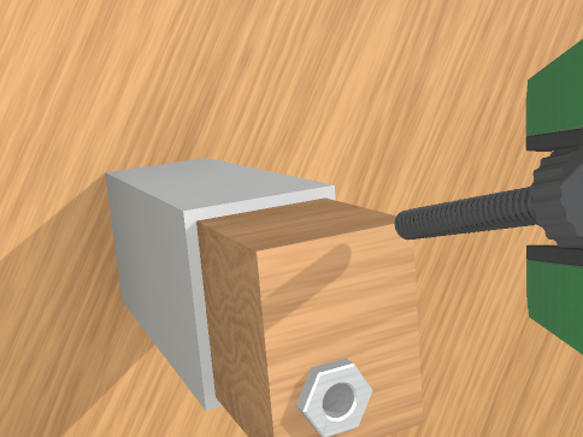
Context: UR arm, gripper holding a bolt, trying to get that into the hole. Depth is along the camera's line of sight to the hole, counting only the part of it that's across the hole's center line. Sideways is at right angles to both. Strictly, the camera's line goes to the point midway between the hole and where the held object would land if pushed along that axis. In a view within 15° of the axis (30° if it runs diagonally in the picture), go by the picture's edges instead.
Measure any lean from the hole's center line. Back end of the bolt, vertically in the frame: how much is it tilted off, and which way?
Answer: 13°, up

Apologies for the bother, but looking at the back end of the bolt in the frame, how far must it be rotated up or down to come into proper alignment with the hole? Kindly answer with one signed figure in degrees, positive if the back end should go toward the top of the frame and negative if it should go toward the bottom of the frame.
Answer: -13°

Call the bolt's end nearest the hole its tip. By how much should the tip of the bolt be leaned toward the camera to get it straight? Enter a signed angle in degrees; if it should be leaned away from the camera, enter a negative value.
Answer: 8°

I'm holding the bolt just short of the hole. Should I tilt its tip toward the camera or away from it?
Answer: Toward the camera.

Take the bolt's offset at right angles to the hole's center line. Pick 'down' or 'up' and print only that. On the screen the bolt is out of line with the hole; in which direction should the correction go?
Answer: down
